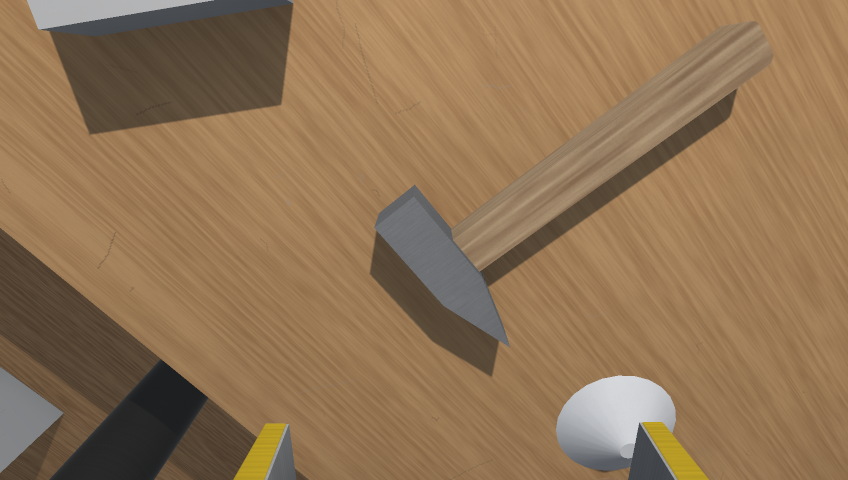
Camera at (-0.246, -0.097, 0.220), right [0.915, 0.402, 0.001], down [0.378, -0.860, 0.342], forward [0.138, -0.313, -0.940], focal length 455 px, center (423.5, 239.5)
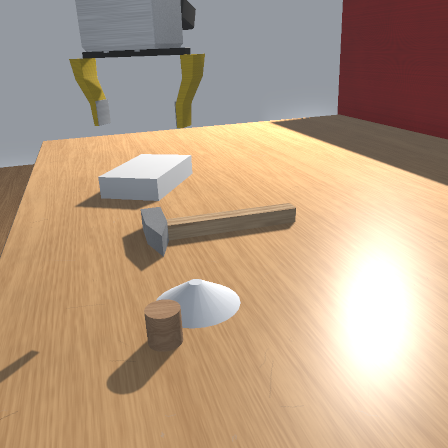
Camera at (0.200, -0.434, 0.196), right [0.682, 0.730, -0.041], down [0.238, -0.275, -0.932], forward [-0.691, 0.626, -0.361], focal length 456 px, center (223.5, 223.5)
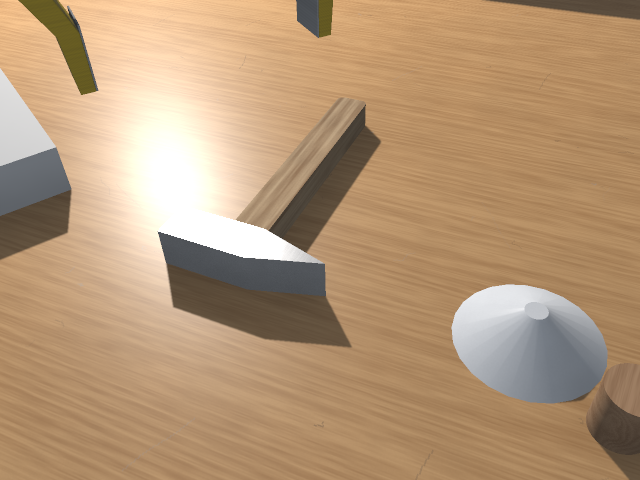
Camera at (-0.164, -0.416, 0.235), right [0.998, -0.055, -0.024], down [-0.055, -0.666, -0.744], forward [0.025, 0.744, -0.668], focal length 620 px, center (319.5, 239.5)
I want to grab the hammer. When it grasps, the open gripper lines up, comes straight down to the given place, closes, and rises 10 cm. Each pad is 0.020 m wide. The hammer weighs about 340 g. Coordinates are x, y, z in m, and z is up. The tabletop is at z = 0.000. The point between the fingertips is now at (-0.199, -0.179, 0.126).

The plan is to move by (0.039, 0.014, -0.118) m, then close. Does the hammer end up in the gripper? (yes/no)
no

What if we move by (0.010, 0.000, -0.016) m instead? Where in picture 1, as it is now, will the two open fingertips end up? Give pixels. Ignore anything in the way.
(338, 421) and (637, 420)

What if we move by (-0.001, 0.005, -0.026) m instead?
(316, 376) and (602, 375)

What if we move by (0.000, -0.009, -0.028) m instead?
(308, 404) and (581, 403)

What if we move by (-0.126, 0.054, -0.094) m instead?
(90, 59) and (324, 58)

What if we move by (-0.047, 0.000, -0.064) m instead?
(221, 284) and (456, 283)

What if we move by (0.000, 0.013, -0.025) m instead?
(327, 357) and (619, 356)
